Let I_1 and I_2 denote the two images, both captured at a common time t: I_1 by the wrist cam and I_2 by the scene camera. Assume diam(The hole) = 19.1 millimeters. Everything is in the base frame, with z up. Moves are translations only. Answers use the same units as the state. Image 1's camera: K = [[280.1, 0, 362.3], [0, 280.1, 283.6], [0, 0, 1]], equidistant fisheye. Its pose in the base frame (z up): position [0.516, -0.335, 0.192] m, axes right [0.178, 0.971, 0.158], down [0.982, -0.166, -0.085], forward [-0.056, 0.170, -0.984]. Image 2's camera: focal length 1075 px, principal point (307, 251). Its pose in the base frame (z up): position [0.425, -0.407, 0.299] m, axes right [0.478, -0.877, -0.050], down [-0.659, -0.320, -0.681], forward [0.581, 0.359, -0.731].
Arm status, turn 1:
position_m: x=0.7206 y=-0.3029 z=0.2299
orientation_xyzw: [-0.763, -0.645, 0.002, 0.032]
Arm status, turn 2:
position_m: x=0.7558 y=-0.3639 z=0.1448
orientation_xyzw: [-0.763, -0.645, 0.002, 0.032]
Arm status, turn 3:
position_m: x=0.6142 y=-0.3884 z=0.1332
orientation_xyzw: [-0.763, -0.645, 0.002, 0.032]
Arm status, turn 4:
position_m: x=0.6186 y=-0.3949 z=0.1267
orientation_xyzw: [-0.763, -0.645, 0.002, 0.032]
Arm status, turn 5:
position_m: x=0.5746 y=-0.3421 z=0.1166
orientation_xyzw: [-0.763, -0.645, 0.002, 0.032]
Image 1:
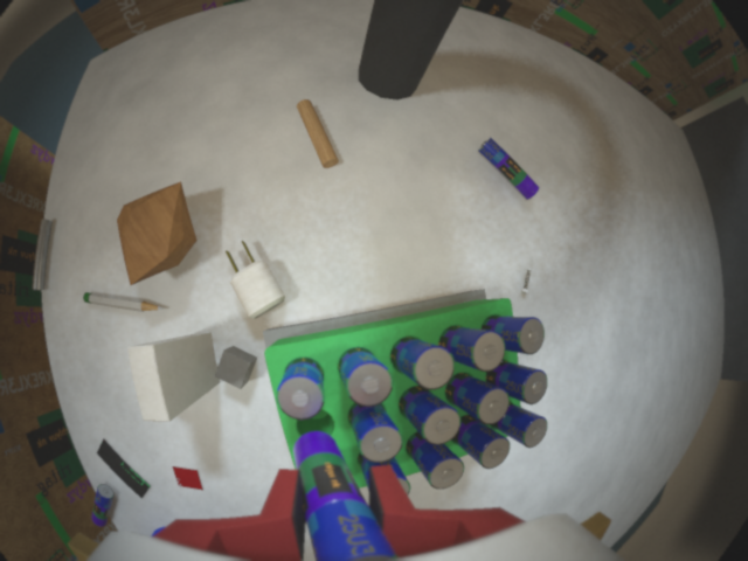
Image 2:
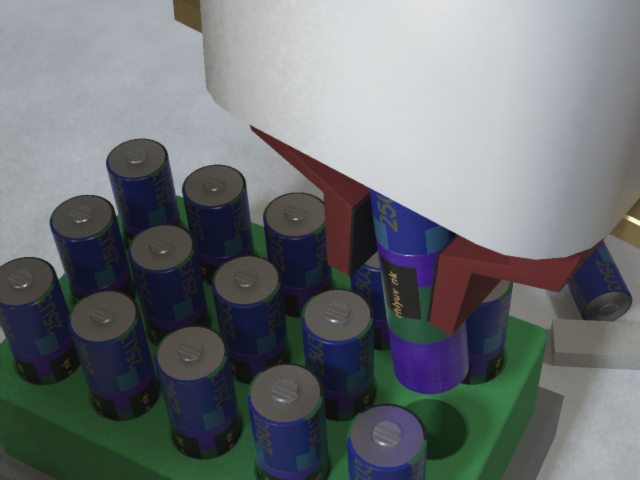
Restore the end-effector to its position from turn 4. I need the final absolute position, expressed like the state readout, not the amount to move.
x=0.6186 y=-0.3949 z=0.1267
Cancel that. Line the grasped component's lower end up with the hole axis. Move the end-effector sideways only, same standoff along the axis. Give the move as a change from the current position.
x=0.0013 y=-0.0002 z=0.0000
